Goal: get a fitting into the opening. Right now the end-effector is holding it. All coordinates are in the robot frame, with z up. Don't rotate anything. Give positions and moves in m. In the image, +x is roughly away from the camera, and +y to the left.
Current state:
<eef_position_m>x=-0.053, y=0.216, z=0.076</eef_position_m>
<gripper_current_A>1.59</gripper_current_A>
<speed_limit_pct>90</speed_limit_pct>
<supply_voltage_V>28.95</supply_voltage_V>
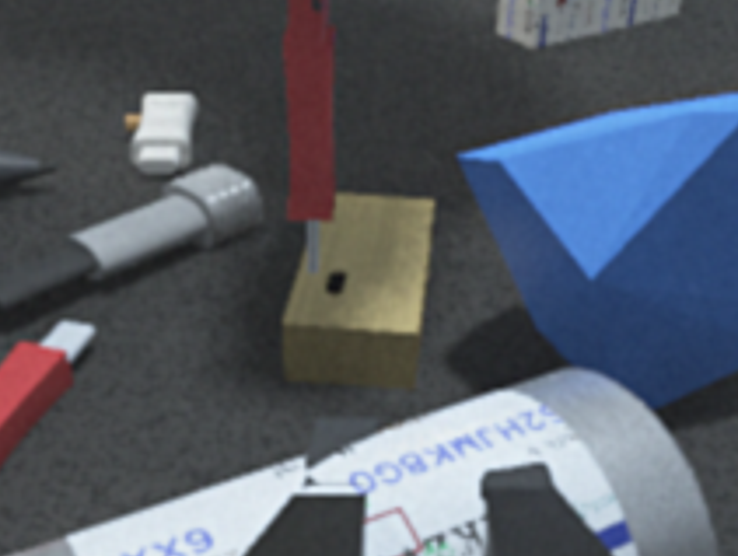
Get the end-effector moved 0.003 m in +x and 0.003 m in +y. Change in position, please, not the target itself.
x=0.003, y=0.003, z=0.000
